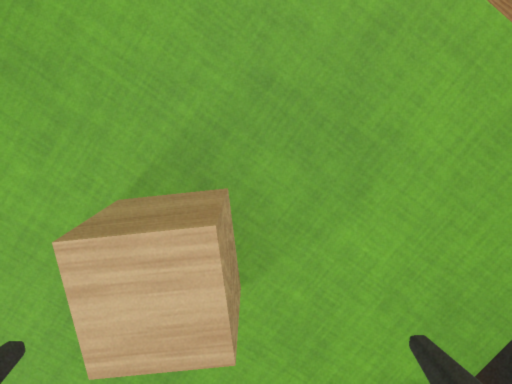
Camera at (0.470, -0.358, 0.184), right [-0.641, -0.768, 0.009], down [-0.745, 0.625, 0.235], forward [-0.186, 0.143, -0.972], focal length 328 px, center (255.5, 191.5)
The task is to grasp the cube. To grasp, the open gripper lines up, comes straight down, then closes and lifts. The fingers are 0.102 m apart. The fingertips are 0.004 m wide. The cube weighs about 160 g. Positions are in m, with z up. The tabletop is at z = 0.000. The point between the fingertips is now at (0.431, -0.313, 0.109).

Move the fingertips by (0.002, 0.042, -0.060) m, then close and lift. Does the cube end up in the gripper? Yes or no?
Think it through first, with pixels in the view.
Open fingertips: (48, 304) and (269, 300)
Their height above the table: 0.048 m
Way in: clear.
The fingers overlap it by 0.016 m from their tips.
Width at the pads: 0.064 m
Once gripped, the pads press on it about 5° from head-on.
Weight: about 160 g
Center of mass: (168, 270), 0.008 m horizontally from the middle of where it's gripped
The pads can hold that.
Answer: Yes

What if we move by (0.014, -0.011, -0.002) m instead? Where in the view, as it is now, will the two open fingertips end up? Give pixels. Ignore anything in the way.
(17, 281) and (411, 276)

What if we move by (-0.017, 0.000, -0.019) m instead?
(104, 340) and (411, 336)
